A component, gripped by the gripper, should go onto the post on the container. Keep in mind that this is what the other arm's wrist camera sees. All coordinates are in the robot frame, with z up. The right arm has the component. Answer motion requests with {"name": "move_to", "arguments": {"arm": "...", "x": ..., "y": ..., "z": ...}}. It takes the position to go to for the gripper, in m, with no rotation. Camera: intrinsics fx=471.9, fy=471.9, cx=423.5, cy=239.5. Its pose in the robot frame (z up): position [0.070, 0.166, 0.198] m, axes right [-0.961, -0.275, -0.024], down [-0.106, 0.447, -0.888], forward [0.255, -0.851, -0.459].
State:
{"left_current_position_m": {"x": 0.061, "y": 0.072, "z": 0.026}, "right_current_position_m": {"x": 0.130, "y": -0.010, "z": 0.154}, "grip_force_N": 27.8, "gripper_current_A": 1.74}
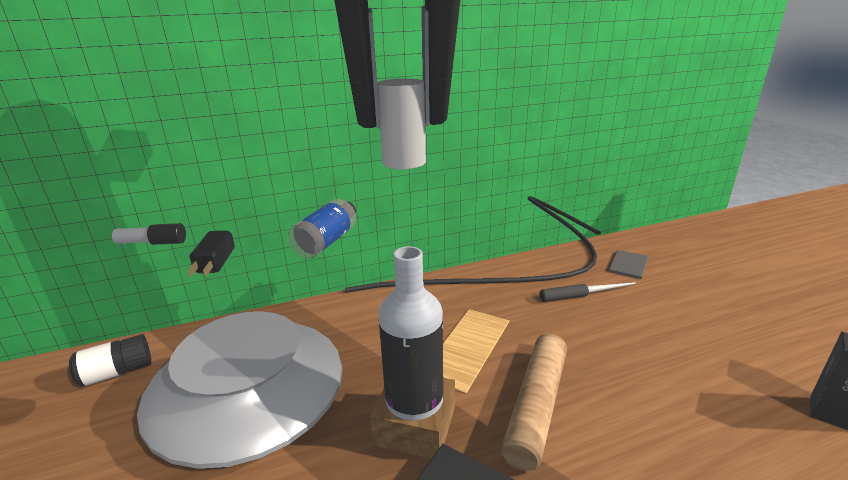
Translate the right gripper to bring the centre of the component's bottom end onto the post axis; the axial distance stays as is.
{"name": "move_to", "arguments": {"arm": "right", "x": 0.131, "y": -0.011, "z": 0.154}}
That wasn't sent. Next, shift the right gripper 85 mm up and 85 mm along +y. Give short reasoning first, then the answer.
Now at {"x": 0.130, "y": -0.010, "z": 0.154}
Move by {"x": 0.000, "y": 0.085, "z": 0.085}
x: 0.130 + 0.000 = 0.130
y: -0.010 + 0.085 = 0.075
z: 0.154 + 0.085 = 0.239
Answer: {"name": "move_to", "arguments": {"arm": "right", "x": 0.130, "y": 0.075, "z": 0.239}}
